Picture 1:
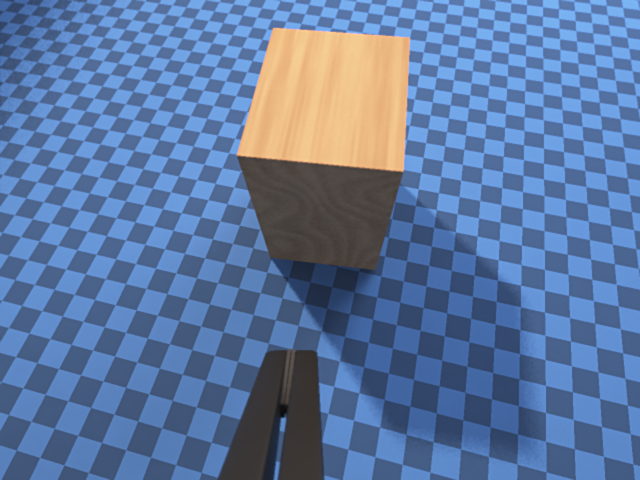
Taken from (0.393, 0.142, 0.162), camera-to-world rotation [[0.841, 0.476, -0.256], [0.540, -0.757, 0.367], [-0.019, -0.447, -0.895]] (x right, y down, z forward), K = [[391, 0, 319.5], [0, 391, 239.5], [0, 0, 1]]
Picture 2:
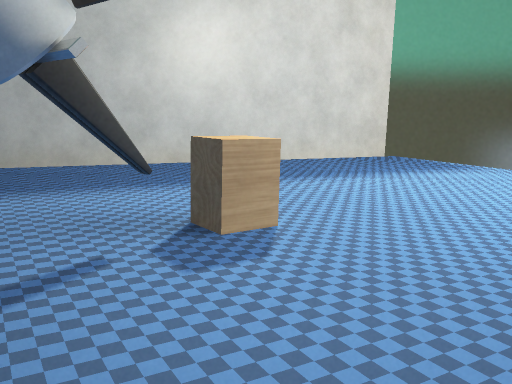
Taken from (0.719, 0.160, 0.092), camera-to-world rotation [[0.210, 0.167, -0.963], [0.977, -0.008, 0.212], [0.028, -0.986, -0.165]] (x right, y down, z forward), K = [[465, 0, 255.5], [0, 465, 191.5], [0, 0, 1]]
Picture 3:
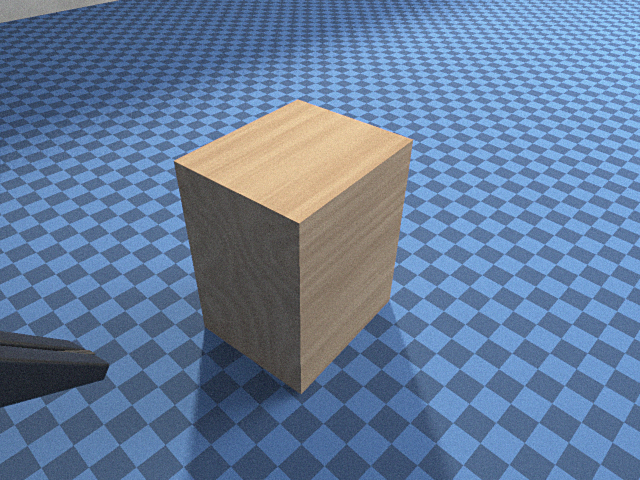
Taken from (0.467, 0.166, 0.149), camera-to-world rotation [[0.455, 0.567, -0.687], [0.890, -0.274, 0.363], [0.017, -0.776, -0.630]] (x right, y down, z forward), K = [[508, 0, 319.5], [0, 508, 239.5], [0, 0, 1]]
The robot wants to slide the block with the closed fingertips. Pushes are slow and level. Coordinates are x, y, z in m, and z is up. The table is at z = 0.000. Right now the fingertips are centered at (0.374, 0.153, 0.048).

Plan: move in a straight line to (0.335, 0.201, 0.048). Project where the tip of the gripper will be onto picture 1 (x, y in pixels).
(277, 179)

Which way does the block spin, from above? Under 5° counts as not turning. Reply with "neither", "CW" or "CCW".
CW

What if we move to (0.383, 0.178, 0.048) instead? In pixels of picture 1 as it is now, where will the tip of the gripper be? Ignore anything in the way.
(362, 302)

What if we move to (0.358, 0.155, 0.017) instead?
(267, 345)
